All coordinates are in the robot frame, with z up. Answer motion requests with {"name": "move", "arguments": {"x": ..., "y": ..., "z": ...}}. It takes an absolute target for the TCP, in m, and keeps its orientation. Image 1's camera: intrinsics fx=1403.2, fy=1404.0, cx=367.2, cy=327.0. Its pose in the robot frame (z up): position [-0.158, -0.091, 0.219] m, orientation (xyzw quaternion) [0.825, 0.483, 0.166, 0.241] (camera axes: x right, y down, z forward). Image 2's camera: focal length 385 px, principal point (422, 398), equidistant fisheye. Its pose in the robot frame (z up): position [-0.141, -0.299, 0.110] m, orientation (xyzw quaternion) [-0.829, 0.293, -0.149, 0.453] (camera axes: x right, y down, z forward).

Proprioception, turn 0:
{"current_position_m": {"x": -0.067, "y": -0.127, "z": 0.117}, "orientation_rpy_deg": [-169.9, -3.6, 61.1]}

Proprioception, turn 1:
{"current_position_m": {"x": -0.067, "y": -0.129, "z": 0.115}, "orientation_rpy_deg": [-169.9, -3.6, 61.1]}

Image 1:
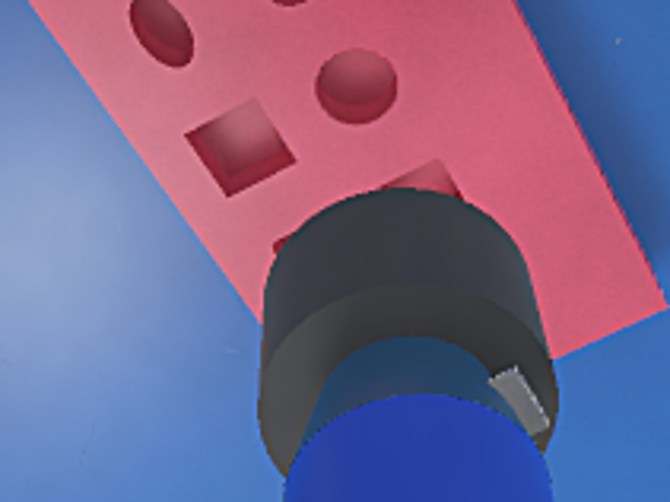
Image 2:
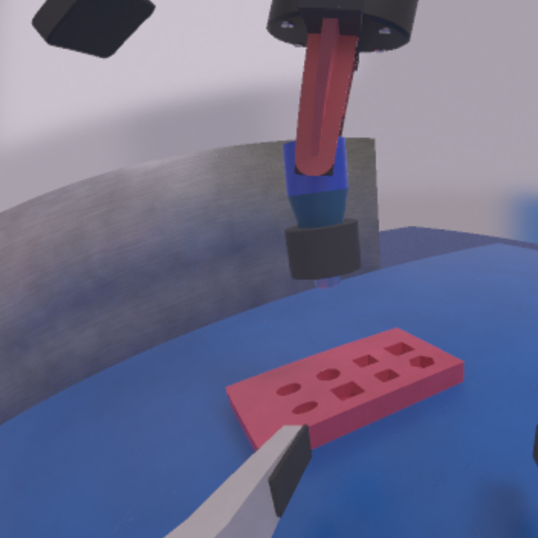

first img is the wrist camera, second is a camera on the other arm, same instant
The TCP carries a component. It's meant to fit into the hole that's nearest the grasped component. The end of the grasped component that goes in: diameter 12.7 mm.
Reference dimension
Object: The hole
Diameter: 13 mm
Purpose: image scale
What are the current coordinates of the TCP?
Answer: {"x": -0.067, "y": -0.129, "z": 0.115}
